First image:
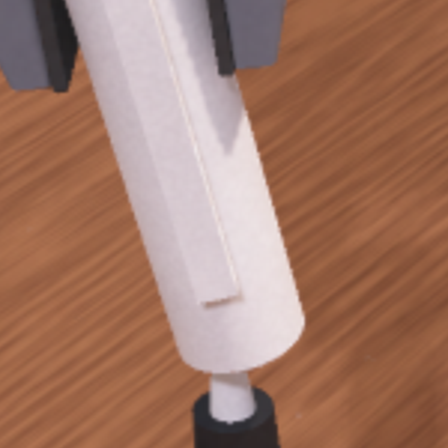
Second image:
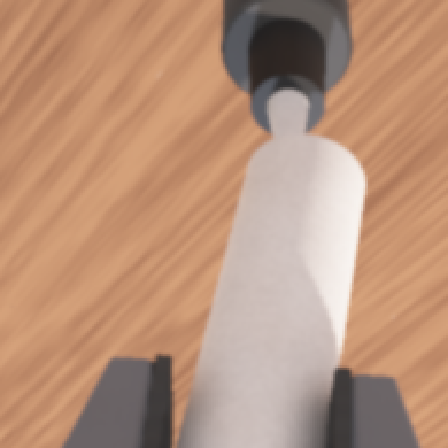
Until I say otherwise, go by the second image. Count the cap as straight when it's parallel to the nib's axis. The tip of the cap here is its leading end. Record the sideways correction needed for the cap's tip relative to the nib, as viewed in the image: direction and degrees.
Left, 9°
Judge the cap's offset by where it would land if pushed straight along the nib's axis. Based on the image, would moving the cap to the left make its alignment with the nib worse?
No
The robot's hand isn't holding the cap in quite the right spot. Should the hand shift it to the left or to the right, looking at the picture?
It should shift it to the left.
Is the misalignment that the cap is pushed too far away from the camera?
Yes
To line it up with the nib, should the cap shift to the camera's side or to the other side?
the camera's side
